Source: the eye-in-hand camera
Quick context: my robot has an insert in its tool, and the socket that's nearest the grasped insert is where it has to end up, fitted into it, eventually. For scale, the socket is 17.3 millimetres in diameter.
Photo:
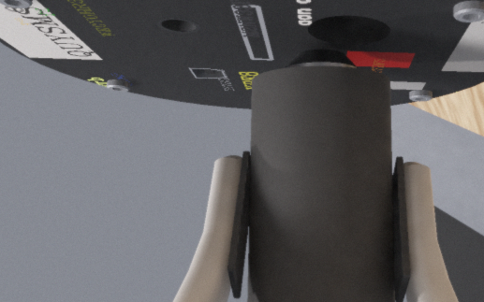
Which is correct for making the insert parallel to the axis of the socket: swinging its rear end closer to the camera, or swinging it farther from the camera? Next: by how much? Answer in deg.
Closer, 3°
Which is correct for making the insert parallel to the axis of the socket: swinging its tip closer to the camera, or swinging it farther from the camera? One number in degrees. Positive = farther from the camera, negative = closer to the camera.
+3
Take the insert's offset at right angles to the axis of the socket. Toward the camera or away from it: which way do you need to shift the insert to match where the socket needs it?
Toward
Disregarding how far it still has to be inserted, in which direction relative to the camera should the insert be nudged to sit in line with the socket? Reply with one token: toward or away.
toward
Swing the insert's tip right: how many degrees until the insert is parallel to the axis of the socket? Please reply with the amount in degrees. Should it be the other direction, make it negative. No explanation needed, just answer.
+2
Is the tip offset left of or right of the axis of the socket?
Left
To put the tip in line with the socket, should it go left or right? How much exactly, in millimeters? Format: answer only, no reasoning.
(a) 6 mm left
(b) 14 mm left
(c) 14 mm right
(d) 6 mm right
d
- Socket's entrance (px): (348, 30)
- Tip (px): (321, 55)
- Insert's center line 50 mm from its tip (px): (321, 292)
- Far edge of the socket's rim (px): (347, 44)
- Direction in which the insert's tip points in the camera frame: [0.00, -0.98, 0.20]
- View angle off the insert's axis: 75°
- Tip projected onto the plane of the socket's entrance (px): (321, 43)
